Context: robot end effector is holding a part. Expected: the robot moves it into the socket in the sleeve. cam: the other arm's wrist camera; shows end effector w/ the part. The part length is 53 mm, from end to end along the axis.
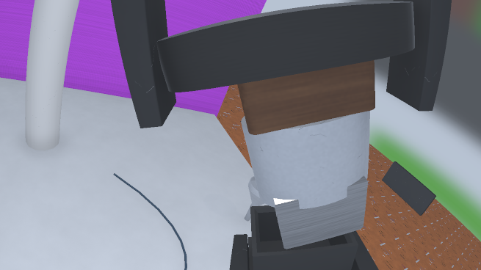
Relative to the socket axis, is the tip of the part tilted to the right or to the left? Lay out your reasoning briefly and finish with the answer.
Tip at (317, 221)
50 mm back along its center line: (296, 26)
If it were straight, that would be at (328, 24)
The difference has a component of 32.3 px to the left
At about 5.16 px/mm, that's 32.3 / 5.16 = 6.3 mm
Its tail end leans asin(6.3 / 50) = 7° that way, so its tip points to the right
So: Right
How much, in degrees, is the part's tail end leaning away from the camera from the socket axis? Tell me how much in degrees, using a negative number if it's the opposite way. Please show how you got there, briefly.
If it were straight, the part would be seen about 50° from end-on
It's seen about 42° from end-on
Its tail end leans 50 - 42 = 8° nearer to the camera, so its tip points further from the camera
So: -8
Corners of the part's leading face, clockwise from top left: (277, 212), (342, 196), (360, 229), (286, 249)
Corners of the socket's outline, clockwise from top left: (257, 210), (331, 204), (348, 240), (260, 249)
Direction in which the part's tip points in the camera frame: [0.19, 0.84, 0.50]
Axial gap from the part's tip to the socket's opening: 2.4 mm
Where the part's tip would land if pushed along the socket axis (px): (316, 227)
